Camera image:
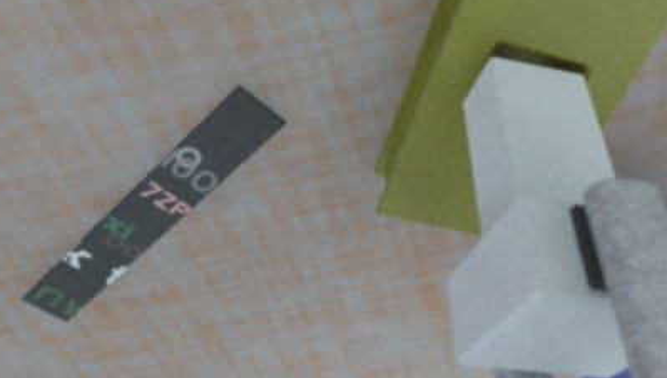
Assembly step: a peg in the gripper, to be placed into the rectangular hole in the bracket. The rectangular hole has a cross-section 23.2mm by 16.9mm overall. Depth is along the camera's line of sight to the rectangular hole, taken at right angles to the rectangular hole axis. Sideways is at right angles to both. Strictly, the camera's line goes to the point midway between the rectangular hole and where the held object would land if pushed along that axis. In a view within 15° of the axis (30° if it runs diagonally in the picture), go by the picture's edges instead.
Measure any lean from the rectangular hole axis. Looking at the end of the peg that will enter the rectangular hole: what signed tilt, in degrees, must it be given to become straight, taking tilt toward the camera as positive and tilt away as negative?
-15°
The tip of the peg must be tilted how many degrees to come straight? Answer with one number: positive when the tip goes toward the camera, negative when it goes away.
-15°
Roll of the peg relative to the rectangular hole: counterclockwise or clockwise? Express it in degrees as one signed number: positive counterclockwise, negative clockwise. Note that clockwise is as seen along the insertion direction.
2
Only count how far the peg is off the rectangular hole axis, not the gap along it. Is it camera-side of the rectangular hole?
Yes.
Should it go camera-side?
No.
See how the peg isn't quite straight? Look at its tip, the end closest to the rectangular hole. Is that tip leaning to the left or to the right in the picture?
Right
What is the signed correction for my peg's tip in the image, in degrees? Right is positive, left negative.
-9°
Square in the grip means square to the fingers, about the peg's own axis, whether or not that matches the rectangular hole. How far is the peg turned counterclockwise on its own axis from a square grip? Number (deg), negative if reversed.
-4
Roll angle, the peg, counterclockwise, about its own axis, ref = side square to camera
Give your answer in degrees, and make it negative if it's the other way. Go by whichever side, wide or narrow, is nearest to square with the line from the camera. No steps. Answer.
-35
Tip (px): (521, 90)
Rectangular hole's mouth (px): (528, 87)
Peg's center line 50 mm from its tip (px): (568, 298)
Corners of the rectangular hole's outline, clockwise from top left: (497, 43), (589, 68), (557, 127), (469, 105)
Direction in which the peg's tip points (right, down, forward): [0.00, -0.77, 0.63]
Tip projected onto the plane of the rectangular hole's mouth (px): (518, 83)
